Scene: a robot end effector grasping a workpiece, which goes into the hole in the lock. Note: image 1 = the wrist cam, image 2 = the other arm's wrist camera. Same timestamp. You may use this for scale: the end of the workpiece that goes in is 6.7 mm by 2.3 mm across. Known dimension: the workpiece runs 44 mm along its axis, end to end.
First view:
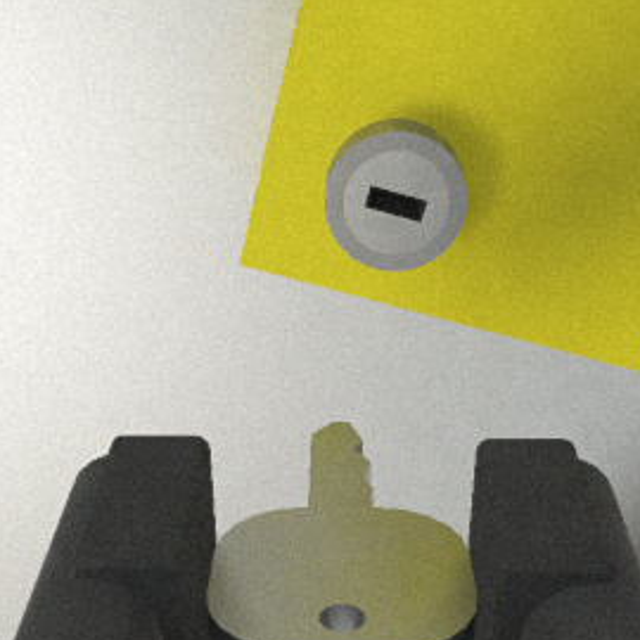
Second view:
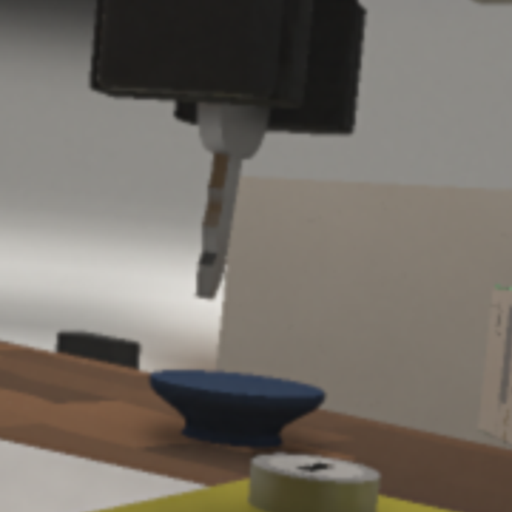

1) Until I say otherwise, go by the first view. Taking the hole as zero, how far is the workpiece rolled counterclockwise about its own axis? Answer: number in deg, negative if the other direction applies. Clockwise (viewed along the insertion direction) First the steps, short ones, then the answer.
Across its tip, its midline runs from [332, 431] to [349, 431]
Matched to the hole, that would run from [332, 429] to [349, 433]
So it's rolled about 15° counterclockwise
Final answer: 15
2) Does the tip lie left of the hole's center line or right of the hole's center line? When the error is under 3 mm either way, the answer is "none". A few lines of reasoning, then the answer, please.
Tip at [341, 431], hole at [396, 203]
Gap along the axis ≈ 20.2 mm
Pushed straight in, it lands at [342, 353]
Its miss has a component of 57.9 px left
Scale that way ≈ 8.03 px/mm
Offset = 57.9 / 8.03 = 7.2 mm
Final answer: Left
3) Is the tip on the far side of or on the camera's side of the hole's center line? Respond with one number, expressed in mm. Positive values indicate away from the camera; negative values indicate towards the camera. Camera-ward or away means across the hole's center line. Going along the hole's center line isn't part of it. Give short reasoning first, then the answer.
The first view: tip at [341, 431], hole at [396, 203]
The second view: tip at [205, 298], hole at [315, 467]
Let g be the gap along the axis, d the offset away from the first view's camera, and s the offset to the right in the first view
s ≈ -7.2 mm
In the first view it looks 24.3 mm out along the axis: 0.32 g + 0.94 d + 0.08 s = 24.3
In the second view it looks 21.7 mm out along the axis: 0.98 g + 0.03 d - 0.17 s = 21.7
Solving: g = 20.3 mm, d = 19.6 mm
Final answer: 19.6
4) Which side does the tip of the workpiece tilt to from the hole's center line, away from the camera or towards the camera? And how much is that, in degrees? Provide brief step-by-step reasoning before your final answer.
If it were straight, the workpiece would be seen about 30° from end-on
It's seen about 26° from end-on
Its rear end leans 30 - 26 = 4° towards the camera, so its tip points away from the camera
Final answer: Away, 4°
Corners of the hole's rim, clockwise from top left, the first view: [370, 184], [427, 201], [420, 222], [364, 206]
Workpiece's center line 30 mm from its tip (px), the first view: [341, 574]
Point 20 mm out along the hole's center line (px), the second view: [331, 317]
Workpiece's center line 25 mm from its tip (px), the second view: [233, 123]
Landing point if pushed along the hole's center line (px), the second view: [191, 439]
